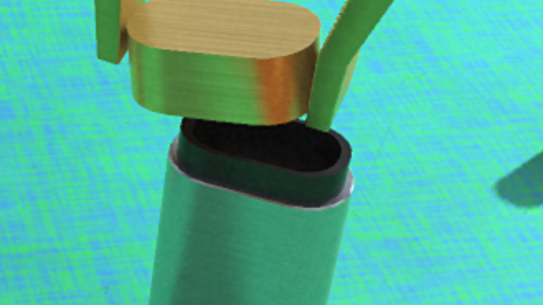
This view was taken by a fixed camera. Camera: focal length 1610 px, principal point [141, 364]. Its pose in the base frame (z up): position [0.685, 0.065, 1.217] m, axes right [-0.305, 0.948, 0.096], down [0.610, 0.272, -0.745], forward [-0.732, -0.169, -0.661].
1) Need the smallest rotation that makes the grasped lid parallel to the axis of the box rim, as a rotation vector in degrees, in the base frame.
[-9, -1, 0]
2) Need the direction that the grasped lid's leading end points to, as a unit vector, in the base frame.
[-0.02, 0.16, -0.99]
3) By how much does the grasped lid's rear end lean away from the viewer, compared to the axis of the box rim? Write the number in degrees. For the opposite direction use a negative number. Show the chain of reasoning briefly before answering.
If it were straight, the grasped lid would be seen about 59° from end-on
It's seen about 60° from end-on
Its rear end leans 60 - 59 = 1° away from the viewer, so its leading end points toward the viewer
=> 1
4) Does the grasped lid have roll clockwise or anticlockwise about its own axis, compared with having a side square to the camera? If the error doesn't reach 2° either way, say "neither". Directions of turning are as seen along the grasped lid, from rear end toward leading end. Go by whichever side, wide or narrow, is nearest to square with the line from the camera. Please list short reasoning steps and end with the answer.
Across its leading end, its midline runs from [135, 81] to [318, 100]
Square to the camera, that would run from [130, 95] to [320, 86]
So it's rolled about 16° clockwise
=> clockwise
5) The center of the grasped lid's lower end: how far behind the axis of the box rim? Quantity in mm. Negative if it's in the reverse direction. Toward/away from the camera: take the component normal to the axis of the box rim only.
7.6
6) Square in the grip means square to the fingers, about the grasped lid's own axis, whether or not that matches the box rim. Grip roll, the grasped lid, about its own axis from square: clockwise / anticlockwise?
anticlockwise
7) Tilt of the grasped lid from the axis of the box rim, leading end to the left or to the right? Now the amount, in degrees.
right, 9°
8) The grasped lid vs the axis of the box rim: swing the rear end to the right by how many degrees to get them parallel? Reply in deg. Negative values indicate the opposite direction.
9
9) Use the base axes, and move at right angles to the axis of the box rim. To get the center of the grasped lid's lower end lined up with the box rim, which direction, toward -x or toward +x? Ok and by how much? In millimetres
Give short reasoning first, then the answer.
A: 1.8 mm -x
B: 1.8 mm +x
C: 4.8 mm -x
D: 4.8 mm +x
Move to the right ≈ 15.7 mm, along [-0.17, 0.98, 0.00]
Move away from the viewer ≈ -7.6 mm, along [-0.98, -0.17, 0.00]
x: 15.7 × -0.17 + -7.6 × -0.98 = 4.8 mm
=> D
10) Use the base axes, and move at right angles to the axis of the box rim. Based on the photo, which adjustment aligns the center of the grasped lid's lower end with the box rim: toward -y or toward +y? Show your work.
Move to the right ≈ 15.7 mm, along [-0.17, 0.98, 0.00]
Move away from the viewer ≈ -7.6 mm, along [-0.98, -0.17, 0.00]
y: 15.7 × 0.98 + -7.6 × -0.17 = 16.7 mm
=> +y
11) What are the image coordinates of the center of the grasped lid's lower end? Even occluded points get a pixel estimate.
[225, 90]
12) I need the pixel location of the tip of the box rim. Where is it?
[266, 138]
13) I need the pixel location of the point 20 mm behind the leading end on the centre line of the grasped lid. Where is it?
[223, 36]
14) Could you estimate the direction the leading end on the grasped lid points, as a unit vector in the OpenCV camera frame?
[0.06, 0.76, 0.64]
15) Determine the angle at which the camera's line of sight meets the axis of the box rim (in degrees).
57°
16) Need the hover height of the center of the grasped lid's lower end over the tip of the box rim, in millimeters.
10.6 mm
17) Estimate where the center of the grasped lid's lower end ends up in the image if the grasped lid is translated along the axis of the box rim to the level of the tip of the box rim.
[221, 118]
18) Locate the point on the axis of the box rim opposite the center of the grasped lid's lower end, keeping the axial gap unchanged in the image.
[270, 110]
